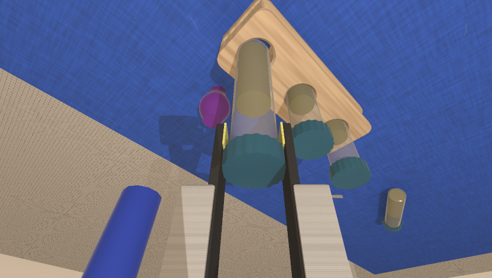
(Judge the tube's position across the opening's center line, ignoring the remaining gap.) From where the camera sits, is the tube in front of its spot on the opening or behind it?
in front

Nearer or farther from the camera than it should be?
nearer

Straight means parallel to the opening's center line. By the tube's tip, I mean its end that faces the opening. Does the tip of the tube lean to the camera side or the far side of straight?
It leans to the camera side, by 4°.

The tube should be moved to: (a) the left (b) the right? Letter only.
b

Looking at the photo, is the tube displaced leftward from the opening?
Yes
